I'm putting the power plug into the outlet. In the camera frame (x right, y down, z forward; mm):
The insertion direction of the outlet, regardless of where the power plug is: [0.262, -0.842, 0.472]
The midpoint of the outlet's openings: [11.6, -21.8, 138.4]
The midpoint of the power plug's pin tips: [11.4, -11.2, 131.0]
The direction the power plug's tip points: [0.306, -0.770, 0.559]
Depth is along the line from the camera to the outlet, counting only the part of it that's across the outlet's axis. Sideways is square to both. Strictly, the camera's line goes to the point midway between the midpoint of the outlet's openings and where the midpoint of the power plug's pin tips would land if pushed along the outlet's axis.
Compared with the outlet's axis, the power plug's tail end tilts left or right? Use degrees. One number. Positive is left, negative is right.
3

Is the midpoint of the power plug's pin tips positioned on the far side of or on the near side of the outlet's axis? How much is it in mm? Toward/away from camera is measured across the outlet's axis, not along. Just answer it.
near side, 1.6 mm

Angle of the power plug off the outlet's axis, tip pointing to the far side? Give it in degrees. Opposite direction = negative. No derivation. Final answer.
6

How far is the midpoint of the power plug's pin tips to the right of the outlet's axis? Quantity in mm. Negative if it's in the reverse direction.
3.0
